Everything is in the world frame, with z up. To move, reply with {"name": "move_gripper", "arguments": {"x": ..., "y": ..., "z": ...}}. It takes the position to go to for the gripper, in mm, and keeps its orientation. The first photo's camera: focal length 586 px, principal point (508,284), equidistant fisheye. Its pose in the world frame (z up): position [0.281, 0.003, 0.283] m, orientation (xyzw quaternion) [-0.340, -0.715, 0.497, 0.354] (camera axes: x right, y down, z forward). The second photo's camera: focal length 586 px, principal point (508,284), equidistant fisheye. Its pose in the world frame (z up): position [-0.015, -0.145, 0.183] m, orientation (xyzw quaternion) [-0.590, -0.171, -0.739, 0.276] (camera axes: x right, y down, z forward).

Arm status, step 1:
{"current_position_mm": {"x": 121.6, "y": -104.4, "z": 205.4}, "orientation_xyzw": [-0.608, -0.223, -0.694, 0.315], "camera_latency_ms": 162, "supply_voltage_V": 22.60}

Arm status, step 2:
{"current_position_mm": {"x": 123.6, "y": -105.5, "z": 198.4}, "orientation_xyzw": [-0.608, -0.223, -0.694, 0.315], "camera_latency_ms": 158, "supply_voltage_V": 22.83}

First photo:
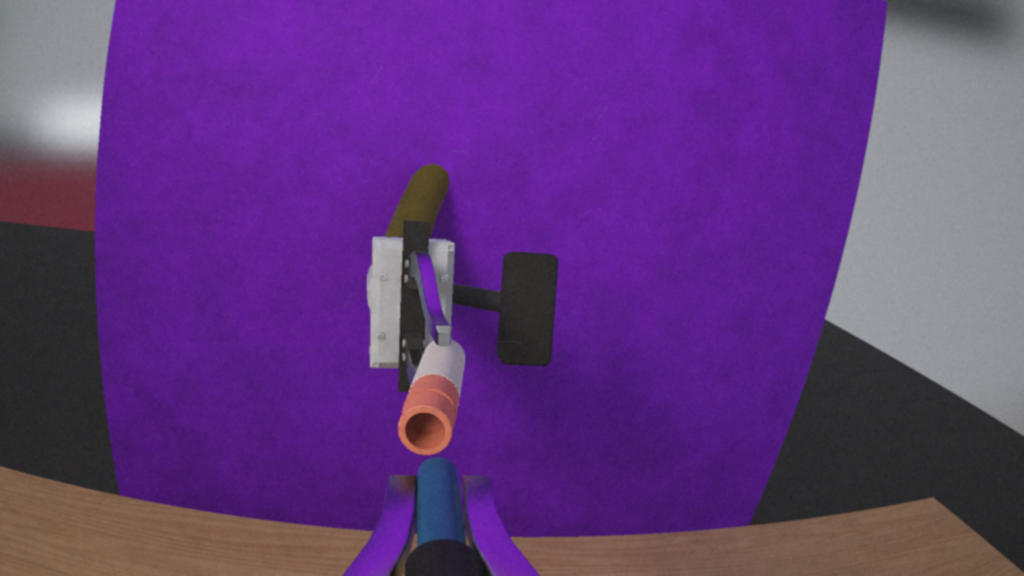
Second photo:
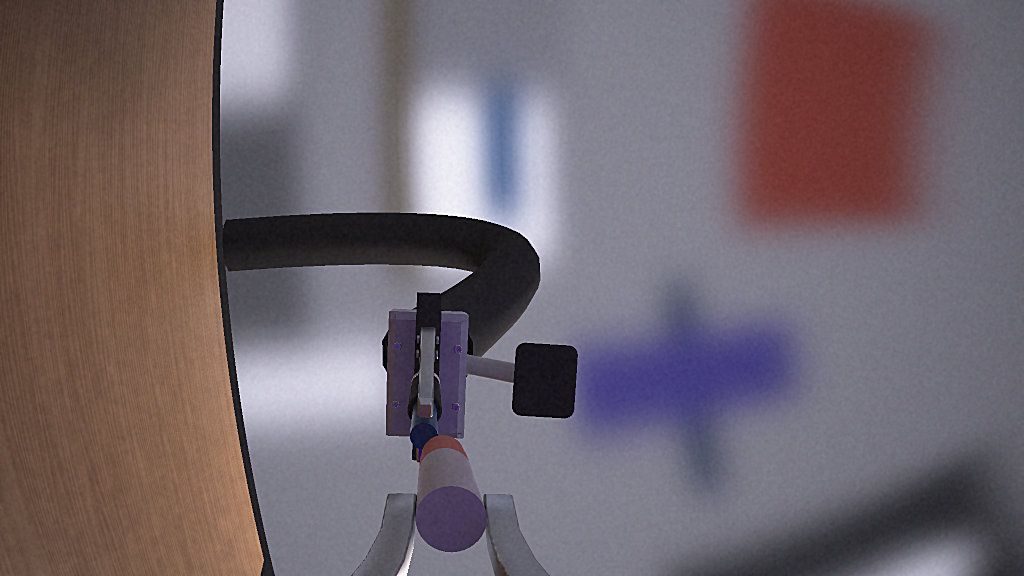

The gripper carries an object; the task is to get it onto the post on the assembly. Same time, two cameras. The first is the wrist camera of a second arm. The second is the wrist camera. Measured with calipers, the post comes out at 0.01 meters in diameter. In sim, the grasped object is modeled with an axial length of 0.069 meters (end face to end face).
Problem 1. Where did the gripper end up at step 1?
{"x": 121.6, "y": -104.4, "z": 205.4}
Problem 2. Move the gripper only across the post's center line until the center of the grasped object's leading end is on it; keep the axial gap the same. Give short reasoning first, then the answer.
Now at {"x": 123.6, "y": -105.5, "z": 198.4}
Move by {"x": -1.8, "y": 3.4, "z": -6.2}
x: 123.6 - 1.8 = 121.8
y: -105.5 + 3.4 = -102.1
z: 198.4 - 6.2 = 192.2
Answer: {"name": "move_gripper", "arguments": {"x": 121.8, "y": -102.1, "z": 192.2}}
